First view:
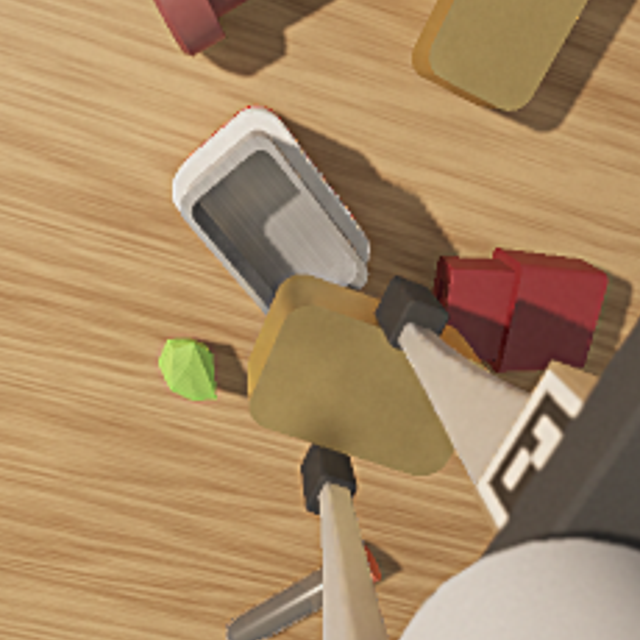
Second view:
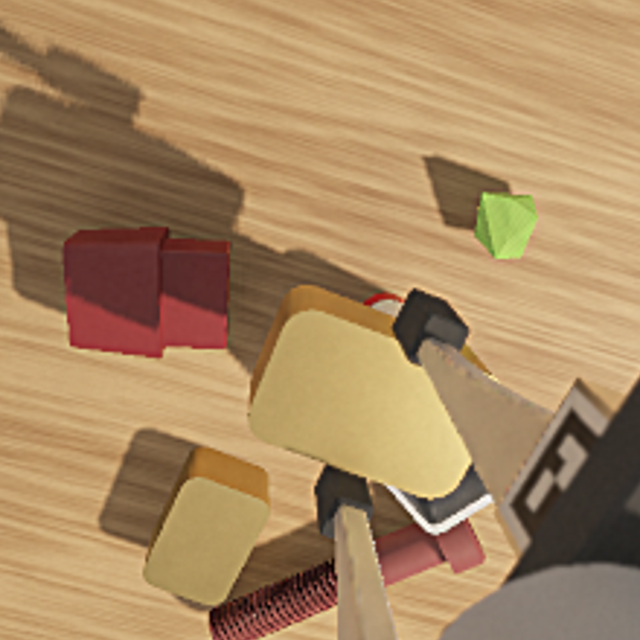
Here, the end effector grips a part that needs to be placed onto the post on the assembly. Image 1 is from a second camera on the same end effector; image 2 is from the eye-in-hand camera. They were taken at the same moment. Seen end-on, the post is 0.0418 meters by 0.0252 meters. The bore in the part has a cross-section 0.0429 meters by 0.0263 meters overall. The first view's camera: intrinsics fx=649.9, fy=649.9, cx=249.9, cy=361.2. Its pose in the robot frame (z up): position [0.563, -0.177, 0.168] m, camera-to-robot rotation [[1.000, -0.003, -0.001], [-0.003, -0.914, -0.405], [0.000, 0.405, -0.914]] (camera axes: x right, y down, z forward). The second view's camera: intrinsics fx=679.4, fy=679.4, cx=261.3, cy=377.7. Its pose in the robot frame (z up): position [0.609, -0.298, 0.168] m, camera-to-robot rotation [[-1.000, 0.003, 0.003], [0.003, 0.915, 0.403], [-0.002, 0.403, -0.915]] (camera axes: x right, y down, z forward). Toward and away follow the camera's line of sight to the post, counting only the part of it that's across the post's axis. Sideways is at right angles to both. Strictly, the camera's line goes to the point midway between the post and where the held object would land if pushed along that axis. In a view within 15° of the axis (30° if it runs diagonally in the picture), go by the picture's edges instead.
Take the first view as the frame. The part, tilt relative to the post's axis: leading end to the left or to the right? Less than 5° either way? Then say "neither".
neither
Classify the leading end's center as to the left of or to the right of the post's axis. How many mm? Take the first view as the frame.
10 mm right
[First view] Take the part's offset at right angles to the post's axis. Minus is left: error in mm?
10 mm
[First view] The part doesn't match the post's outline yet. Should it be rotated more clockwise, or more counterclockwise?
It should be rotated more clockwise.
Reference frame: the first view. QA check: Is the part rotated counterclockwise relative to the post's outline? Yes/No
Yes
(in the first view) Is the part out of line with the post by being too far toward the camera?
No
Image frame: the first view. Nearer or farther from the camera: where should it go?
nearer
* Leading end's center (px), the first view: (354, 355)
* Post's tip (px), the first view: (275, 242)
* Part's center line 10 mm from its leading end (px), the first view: (362, 375)
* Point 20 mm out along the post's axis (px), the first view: (279, 266)
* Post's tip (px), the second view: (428, 457)
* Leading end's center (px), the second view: (362, 373)
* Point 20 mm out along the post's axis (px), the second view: (448, 504)
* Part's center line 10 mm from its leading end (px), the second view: (368, 390)
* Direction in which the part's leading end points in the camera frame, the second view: [0.01, -0.37, 0.93]
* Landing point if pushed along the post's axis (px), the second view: (358, 362)
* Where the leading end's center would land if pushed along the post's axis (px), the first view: (351, 345)
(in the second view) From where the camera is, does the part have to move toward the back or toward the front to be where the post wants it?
back
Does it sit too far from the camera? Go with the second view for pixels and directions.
No.
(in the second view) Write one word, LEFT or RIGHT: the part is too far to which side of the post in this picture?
LEFT
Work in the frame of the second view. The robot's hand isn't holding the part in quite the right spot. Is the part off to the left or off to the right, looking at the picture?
It's off to the left.
